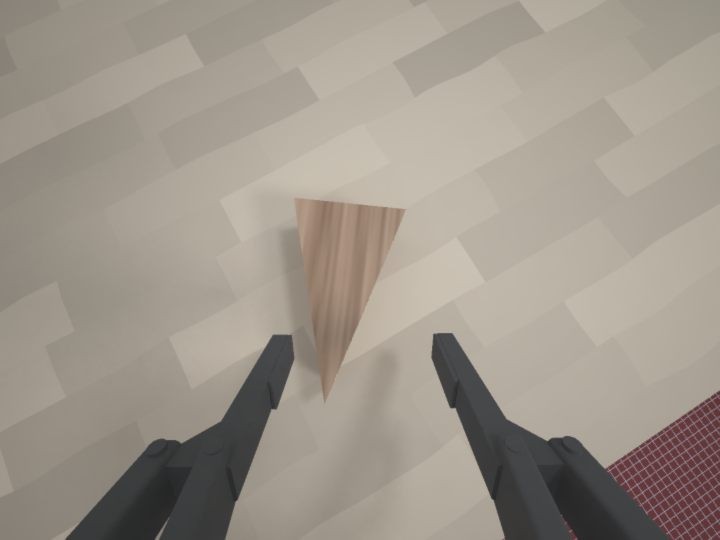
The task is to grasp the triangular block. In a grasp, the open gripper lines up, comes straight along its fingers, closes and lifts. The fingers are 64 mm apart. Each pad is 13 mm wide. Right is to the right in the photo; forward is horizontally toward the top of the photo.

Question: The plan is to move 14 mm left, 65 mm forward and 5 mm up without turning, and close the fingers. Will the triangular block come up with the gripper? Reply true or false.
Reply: false

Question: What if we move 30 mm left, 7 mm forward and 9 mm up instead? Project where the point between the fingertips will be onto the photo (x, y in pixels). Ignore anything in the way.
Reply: [293, 331]

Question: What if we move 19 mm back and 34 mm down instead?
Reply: [362, 374]

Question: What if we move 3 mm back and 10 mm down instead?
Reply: [362, 349]

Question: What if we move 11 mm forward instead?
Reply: [362, 322]

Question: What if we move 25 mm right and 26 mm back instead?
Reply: [419, 405]

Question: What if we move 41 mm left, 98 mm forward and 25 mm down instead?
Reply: [295, 176]

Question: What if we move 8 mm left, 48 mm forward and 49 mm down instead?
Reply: [349, 265]
